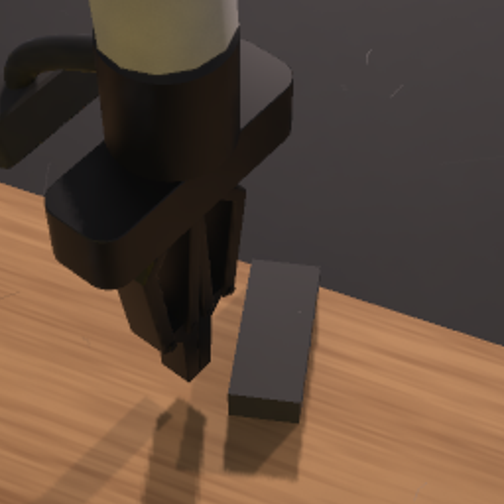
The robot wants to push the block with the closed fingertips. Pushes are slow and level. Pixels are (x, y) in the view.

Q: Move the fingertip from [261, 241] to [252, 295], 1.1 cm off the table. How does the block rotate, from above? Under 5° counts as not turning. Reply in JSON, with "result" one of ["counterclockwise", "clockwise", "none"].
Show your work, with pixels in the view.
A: In the view, it goes mostly down.
The center of mass is at [275, 339].
The push's line passes left of the center of mass.
Pushing down, left of the center of mass, turns it counterclockwise.
Answer: {"result": "counterclockwise"}
